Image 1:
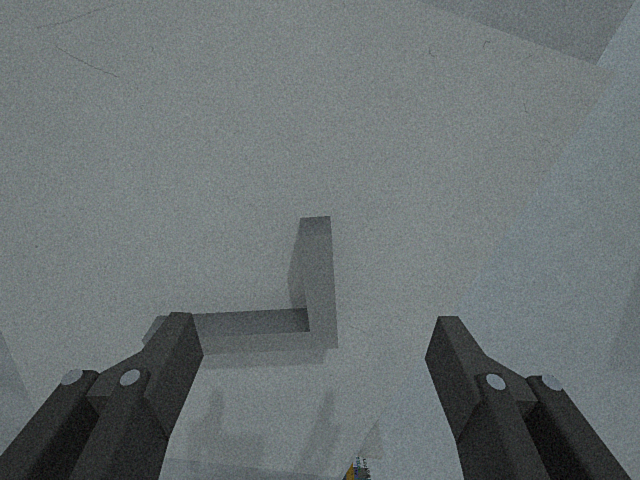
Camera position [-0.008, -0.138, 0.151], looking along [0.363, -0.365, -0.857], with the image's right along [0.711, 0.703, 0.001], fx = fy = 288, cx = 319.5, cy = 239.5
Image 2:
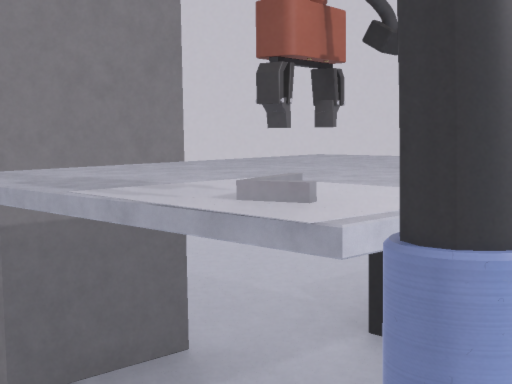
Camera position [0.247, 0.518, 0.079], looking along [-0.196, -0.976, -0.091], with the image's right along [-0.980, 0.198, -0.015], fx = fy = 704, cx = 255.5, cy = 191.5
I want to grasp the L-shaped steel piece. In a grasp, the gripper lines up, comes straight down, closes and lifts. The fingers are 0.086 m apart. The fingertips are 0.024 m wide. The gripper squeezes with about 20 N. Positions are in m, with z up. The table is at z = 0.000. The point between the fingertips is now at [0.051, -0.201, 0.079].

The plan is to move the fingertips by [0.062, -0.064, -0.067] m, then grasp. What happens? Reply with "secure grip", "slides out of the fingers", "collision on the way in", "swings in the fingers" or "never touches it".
collision on the way in

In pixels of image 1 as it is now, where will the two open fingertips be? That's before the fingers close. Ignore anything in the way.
[257, 346] and [375, 348]

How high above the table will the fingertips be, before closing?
0.012 m
